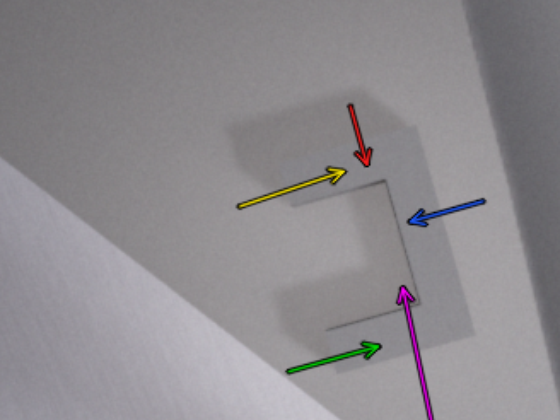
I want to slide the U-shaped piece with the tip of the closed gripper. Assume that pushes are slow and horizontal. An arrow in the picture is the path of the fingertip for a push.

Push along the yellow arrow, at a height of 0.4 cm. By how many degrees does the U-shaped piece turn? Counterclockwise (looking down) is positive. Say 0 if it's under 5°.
-26
